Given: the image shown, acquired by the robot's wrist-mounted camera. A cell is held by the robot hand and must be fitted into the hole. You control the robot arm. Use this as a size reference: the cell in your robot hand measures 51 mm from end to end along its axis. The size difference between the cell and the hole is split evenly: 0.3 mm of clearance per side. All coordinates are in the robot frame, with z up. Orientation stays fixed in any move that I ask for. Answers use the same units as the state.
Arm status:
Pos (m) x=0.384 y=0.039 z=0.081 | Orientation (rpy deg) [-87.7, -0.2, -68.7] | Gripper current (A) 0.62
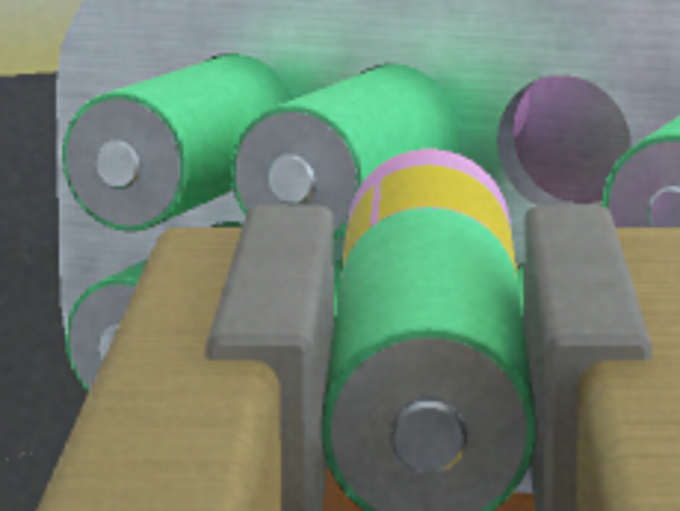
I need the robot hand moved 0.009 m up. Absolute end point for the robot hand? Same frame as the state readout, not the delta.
x=0.384 y=0.039 z=0.090

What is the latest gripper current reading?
0.62 A
